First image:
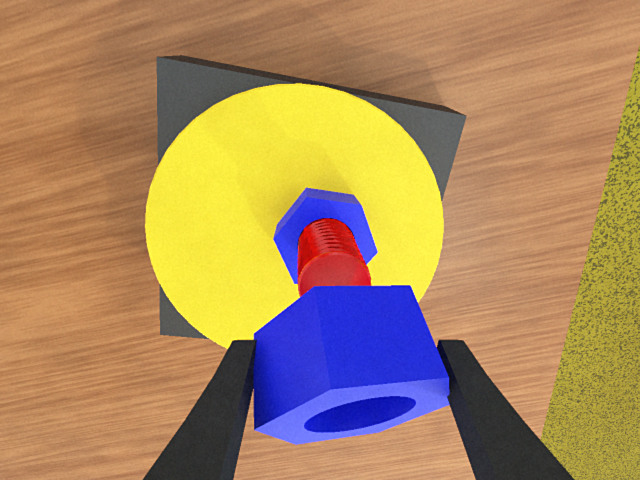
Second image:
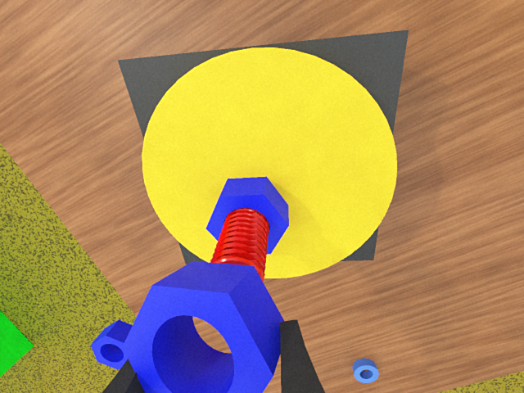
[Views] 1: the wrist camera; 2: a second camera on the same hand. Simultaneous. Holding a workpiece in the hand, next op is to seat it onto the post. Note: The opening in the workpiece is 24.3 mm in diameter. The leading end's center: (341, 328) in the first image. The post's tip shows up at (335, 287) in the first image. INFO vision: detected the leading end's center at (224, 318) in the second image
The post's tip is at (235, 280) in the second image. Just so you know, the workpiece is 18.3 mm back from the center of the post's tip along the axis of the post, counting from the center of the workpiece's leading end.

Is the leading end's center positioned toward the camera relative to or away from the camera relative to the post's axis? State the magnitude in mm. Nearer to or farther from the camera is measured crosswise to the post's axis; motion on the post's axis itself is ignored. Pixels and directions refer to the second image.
1.7 mm toward
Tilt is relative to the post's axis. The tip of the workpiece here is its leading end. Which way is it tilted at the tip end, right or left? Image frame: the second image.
right
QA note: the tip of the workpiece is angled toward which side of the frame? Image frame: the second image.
Right
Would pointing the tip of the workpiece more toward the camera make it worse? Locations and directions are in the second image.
No
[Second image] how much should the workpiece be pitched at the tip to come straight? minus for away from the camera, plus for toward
+22°
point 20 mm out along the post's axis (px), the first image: (342, 326)
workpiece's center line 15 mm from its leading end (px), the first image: (354, 389)
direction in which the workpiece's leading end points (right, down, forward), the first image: [-0.16, -0.72, 0.67]
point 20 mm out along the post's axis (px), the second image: (224, 326)
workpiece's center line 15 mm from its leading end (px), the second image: (201, 347)
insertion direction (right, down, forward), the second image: [0.06, -0.49, 0.87]
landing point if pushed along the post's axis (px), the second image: (233, 277)
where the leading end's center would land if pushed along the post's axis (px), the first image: (334, 292)
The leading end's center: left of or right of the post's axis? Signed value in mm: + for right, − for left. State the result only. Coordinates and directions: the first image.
-0.4
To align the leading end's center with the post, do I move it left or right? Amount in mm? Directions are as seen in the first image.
0.4 mm right
